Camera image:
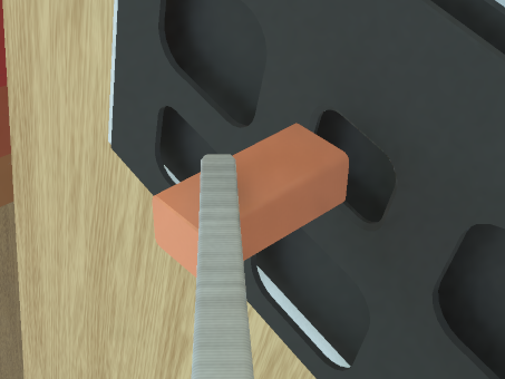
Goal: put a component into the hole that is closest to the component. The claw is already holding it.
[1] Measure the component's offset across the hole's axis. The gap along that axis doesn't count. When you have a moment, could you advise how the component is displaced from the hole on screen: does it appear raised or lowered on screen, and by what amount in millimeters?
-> Raised, 3 mm
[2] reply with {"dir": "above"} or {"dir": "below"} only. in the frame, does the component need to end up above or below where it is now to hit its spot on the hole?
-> {"dir": "below"}
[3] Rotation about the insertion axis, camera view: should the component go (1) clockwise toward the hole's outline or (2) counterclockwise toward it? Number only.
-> 1
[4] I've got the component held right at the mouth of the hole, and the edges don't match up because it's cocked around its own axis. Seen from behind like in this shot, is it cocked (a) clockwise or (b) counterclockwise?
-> b
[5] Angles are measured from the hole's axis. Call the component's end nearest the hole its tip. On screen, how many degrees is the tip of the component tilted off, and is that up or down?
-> 2.1°, up
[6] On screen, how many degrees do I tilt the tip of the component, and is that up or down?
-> 2.1°, down
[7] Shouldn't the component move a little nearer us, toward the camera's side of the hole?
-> No
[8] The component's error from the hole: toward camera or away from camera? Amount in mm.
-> Toward camera, 6 mm.
